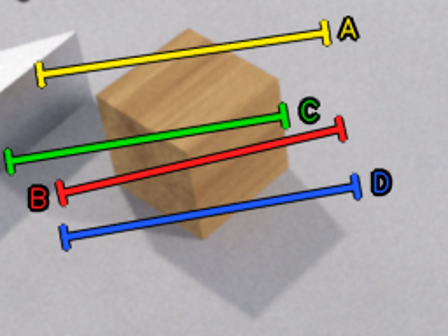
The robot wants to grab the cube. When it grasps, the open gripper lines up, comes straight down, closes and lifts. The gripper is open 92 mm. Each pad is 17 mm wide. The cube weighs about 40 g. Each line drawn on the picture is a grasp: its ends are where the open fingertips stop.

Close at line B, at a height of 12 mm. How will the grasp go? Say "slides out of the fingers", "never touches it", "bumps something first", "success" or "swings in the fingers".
success
